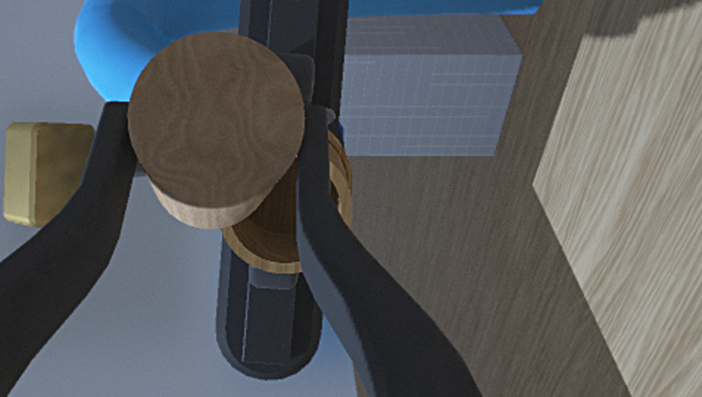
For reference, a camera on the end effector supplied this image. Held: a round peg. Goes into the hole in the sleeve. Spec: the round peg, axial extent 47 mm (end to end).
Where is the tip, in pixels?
[211, 169]

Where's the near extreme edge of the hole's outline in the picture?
[295, 157]

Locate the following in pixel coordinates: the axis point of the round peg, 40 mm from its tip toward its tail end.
[215, 127]

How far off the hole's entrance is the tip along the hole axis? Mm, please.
14.3 mm

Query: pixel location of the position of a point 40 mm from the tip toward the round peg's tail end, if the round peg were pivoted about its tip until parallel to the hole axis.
[179, 246]

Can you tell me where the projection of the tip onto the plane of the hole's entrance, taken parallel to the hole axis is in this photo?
[218, 151]

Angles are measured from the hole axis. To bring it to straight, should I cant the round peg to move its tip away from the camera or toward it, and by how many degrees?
Tip toward the camera, 25°

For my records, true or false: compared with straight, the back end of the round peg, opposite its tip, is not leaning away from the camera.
True

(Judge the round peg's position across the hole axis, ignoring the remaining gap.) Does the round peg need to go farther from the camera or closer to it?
Farther from the camera, by 10.1 mm.

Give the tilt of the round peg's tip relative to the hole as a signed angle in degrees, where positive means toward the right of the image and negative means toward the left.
-3°

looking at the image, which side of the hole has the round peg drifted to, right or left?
left
